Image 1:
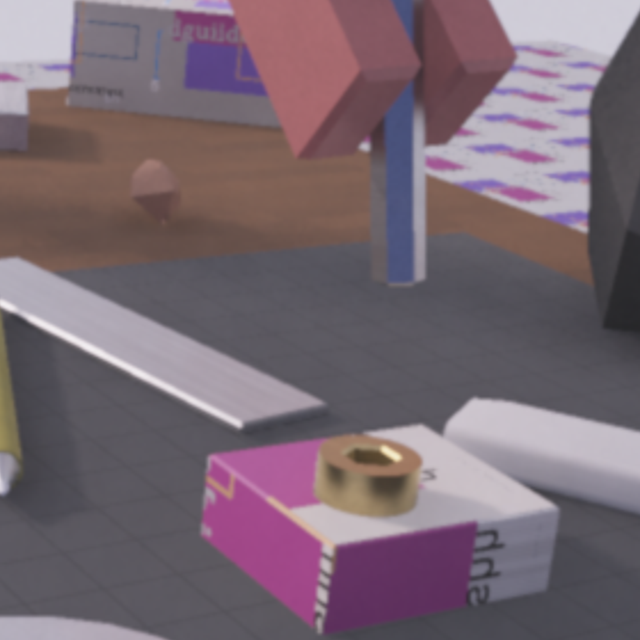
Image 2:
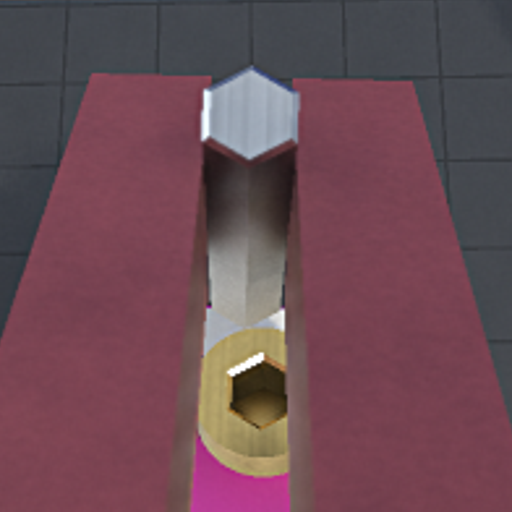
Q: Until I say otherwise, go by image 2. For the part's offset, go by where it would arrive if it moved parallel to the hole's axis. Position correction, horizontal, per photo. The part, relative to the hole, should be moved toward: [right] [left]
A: Right
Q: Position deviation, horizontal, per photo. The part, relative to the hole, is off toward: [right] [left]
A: Left
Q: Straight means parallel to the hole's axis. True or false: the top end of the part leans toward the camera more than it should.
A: True
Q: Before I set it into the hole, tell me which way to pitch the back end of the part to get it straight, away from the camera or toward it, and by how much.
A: Away from the camera by 10°
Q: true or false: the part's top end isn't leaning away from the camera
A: true
